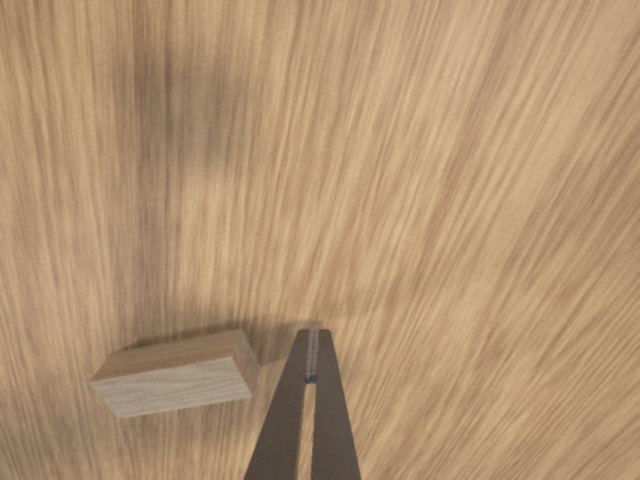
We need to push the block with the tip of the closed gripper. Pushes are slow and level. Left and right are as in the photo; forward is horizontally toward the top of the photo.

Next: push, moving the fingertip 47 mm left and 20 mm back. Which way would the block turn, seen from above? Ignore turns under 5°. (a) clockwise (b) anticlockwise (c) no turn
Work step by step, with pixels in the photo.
The push goes from [314, 332] to [218, 362].
In the photo, it goes mostly left.
The center of mass is at [178, 374].
The push's line passes through the center of mass.
Pushing left, through the center of mass, slides it with almost no turn.
Answer: c
